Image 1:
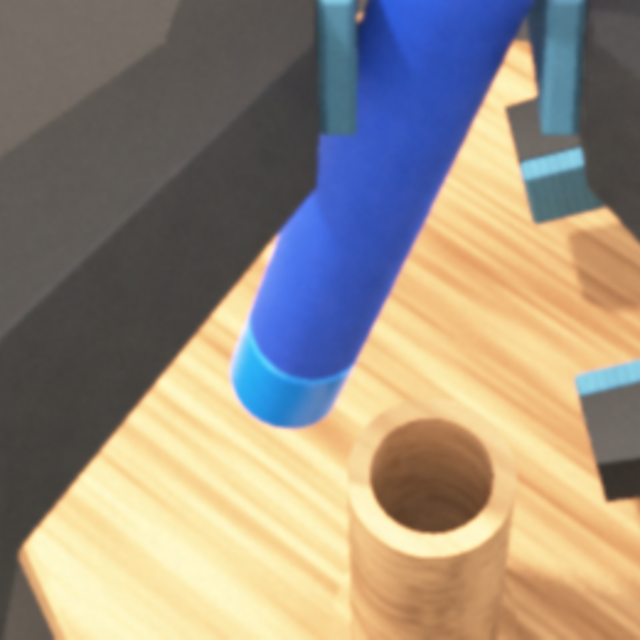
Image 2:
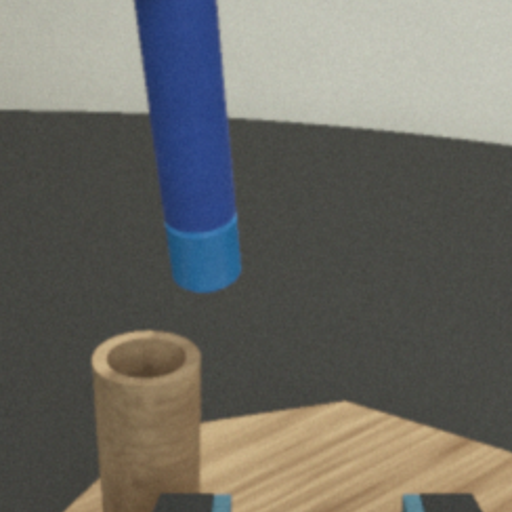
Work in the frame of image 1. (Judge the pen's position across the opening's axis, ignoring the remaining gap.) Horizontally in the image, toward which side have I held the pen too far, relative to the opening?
The left.
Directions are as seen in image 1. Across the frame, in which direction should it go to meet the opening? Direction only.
right
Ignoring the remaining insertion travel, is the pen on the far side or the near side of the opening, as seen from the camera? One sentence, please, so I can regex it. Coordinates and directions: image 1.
It is on the far side.
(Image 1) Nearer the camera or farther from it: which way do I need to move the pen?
Nearer the camera.
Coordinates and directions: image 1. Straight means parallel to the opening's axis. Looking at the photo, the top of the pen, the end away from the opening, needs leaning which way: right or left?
left
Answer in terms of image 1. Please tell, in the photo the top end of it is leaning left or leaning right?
right
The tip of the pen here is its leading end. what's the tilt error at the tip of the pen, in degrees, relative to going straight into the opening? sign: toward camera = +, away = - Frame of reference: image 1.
-3°
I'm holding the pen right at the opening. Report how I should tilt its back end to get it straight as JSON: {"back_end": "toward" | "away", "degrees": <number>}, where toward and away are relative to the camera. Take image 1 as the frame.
{"back_end": "away", "degrees": 3}
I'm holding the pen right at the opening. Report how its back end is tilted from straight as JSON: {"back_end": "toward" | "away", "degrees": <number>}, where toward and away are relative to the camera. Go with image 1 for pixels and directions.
{"back_end": "toward", "degrees": 3}
